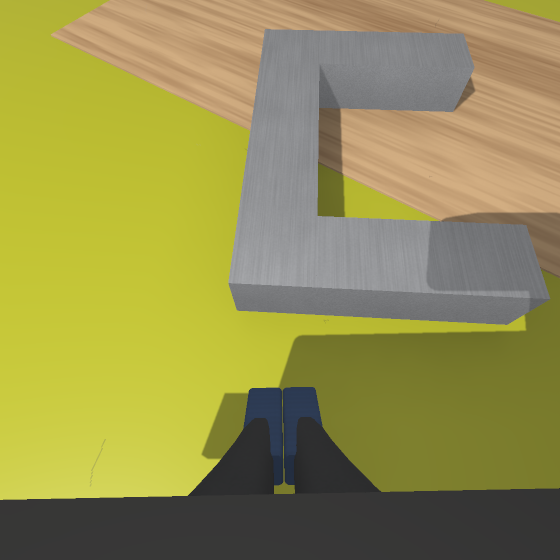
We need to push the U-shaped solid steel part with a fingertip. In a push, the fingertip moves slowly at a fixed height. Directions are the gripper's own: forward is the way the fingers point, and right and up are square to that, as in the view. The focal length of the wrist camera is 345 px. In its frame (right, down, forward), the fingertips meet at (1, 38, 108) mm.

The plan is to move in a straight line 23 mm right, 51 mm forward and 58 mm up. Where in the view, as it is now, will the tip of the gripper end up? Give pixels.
(333, 204)

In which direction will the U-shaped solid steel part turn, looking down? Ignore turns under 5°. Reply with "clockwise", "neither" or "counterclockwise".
neither

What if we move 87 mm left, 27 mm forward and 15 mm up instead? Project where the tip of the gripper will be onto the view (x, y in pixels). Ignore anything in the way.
(51, 328)

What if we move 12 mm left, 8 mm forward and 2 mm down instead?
(246, 393)

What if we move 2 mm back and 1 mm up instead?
(282, 398)
